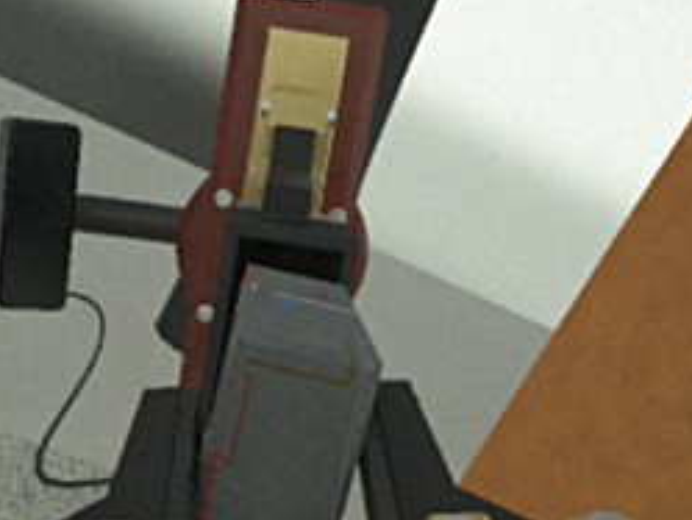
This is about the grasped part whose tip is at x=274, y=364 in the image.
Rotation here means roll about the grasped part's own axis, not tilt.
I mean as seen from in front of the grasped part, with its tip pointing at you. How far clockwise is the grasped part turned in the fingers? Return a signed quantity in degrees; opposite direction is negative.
-16
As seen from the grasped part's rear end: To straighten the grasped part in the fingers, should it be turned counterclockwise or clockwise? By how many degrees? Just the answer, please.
Counterclockwise, 16 deg
